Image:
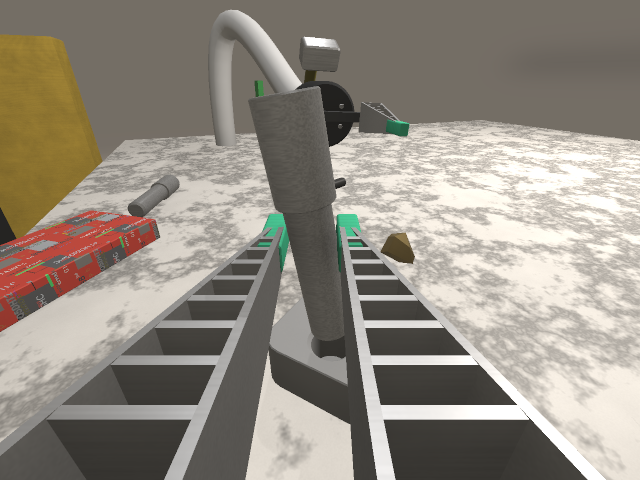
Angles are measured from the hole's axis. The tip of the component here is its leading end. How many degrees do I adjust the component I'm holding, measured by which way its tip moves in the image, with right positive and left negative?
-9°
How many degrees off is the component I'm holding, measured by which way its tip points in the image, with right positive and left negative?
9°
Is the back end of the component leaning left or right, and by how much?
Left, 9°
